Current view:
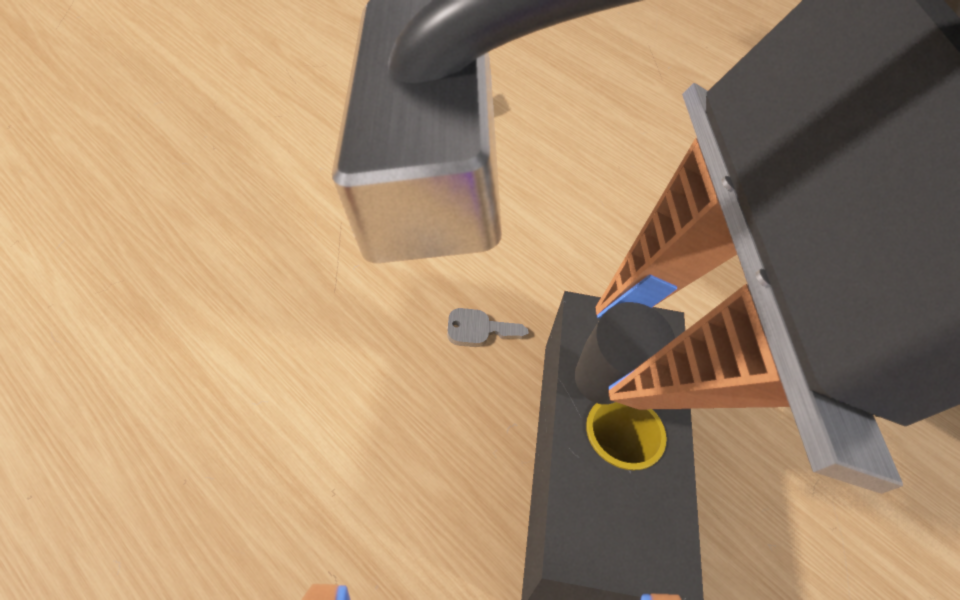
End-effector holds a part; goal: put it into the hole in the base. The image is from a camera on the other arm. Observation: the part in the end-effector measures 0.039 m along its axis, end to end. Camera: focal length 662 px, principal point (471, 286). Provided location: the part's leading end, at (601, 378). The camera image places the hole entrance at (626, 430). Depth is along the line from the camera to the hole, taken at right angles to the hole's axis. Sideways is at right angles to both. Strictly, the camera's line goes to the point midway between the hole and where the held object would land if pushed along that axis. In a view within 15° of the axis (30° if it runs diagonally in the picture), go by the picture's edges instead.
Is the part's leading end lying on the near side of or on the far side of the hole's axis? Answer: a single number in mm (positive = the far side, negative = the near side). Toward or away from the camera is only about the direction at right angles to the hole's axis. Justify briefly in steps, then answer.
Tip at (601, 378), hole at (626, 430)
Gap along the axis ≈ 6.3 mm
Pushed straight in, it lands at (597, 386)
Its miss has a component of 23.2 px to the far side
Scale that way ≈ 2.27 px/mm
Offset = 23.2 / 2.27 = 10.2 mm
Final answer: 10.2
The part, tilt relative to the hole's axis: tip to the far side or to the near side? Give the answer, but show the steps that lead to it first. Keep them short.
If it were straight, the part would be seen about 35° from end-on
It's seen about 26° from end-on
Its back end leans 35 - 26 = 9° to the near side, so its tip points to the far side
Final answer: Far side
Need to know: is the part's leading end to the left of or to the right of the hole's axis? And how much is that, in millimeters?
Left, 16.8 mm
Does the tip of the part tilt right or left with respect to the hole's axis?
Left
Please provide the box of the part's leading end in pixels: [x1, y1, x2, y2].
[574, 352, 627, 404]
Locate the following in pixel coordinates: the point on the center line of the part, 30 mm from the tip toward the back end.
(627, 348)
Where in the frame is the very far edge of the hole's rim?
(640, 405)
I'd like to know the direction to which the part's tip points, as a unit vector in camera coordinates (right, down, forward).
[-0.12, 0.45, 0.89]
